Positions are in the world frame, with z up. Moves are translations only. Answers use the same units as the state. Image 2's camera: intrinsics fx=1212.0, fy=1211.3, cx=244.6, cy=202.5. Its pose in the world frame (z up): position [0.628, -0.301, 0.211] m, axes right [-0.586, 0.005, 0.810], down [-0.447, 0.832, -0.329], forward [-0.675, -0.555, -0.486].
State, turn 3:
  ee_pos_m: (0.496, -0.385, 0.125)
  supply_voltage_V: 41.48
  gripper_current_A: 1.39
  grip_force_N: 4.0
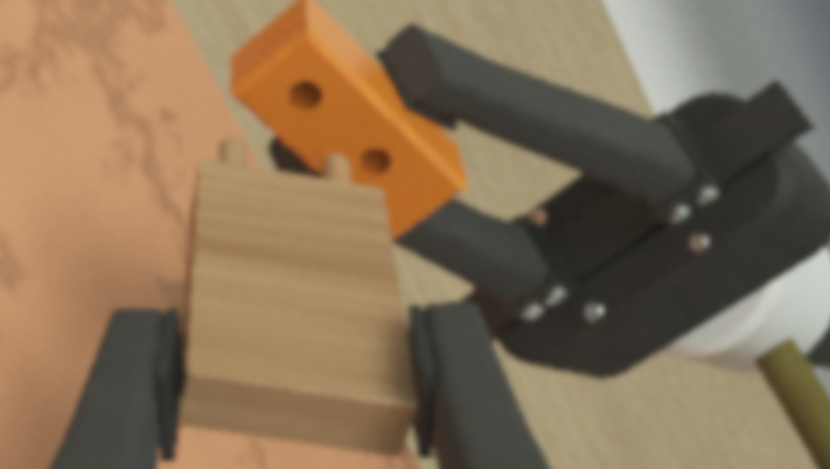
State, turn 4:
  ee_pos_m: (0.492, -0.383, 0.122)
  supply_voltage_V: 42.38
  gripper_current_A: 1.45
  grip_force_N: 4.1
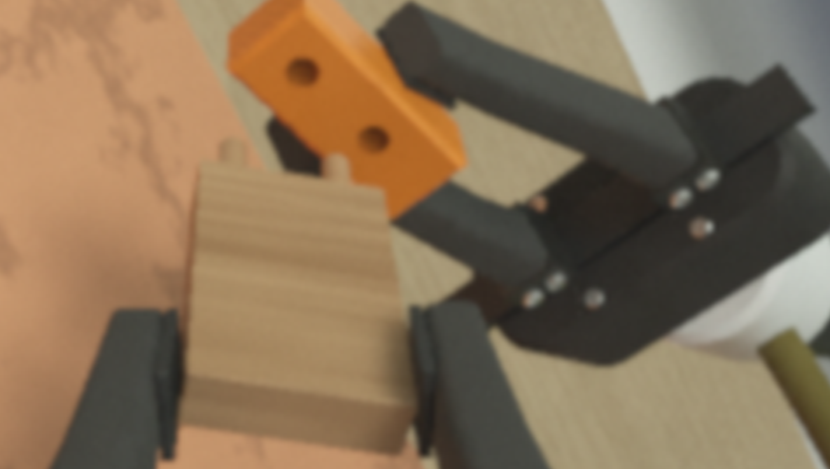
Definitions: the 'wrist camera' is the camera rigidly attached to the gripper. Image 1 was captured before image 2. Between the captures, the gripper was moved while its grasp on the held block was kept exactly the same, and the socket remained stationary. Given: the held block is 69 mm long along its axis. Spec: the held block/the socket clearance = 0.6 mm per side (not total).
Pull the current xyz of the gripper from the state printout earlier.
(0.492, -0.383, 0.122)
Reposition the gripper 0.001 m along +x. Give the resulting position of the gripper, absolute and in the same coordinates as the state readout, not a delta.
(0.493, -0.383, 0.122)
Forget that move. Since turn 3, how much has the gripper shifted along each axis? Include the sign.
(-0.004, 0.002, -0.003)
